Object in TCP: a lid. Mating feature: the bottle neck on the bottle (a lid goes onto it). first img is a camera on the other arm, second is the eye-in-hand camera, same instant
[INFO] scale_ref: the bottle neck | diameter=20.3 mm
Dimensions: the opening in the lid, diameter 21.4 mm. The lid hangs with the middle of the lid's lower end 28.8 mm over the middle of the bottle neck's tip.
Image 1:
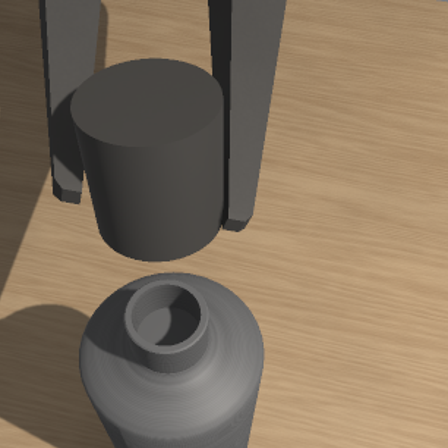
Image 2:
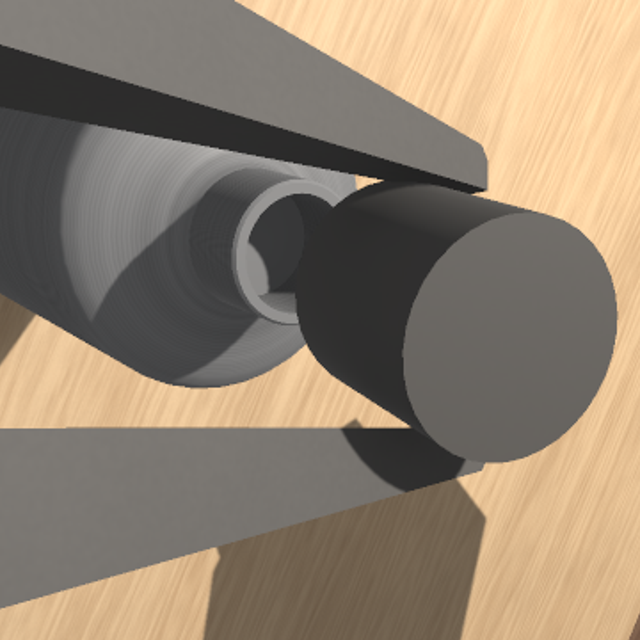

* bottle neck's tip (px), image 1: (166, 314)
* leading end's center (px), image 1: (160, 217)
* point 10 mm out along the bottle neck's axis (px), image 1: (163, 292)
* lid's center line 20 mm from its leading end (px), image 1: (149, 126)
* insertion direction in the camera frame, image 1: [0.02, 0.41, 0.91]
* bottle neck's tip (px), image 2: (299, 254)
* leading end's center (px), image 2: (396, 288)
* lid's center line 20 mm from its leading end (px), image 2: (489, 329)
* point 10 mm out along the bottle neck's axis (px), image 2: (341, 268)
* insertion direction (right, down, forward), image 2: [-0.69, -0.30, 0.66]
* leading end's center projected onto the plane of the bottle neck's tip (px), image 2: (262, 243)
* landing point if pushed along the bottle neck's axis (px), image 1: (169, 292)
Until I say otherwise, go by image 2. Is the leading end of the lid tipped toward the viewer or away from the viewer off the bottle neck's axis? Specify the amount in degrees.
away, 10°
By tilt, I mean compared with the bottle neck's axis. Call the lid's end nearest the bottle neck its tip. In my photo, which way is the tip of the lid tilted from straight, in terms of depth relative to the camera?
Away from the camera
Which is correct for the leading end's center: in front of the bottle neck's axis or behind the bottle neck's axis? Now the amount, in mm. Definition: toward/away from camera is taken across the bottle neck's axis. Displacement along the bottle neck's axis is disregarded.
in front, 6.1 mm
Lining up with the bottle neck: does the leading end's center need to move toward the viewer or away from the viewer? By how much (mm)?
away, 6.1 mm
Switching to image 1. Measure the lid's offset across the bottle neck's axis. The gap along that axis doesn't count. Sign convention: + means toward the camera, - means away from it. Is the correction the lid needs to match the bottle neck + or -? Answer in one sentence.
The correction is +.
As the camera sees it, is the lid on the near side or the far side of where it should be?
the far side
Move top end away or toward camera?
toward
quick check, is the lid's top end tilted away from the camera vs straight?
yes
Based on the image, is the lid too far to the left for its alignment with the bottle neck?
No
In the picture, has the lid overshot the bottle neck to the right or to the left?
It has overshot to the right.
